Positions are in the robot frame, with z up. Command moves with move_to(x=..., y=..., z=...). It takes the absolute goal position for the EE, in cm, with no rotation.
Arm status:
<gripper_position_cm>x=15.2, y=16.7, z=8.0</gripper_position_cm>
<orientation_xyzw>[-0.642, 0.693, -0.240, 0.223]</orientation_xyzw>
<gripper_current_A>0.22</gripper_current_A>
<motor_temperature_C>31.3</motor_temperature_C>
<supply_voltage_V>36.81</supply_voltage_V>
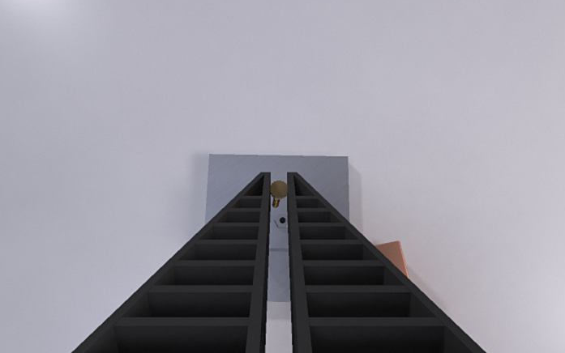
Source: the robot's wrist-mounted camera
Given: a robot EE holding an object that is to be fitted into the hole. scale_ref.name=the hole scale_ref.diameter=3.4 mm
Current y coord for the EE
16.7
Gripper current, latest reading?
0.22 A
